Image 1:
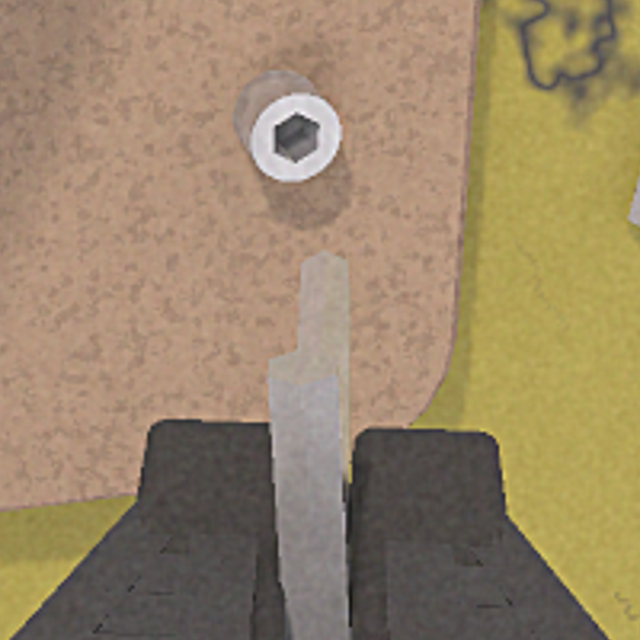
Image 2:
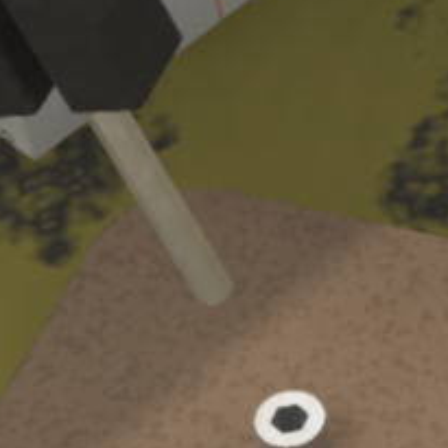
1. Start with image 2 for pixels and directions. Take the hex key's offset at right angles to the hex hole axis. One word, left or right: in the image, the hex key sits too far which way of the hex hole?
left
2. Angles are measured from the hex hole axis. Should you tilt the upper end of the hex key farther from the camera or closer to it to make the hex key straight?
closer
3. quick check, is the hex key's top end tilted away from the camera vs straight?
yes
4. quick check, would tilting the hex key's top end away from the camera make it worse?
yes
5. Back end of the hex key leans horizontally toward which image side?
Left
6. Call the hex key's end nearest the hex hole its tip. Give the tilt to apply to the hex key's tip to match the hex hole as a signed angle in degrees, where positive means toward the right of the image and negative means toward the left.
-15°
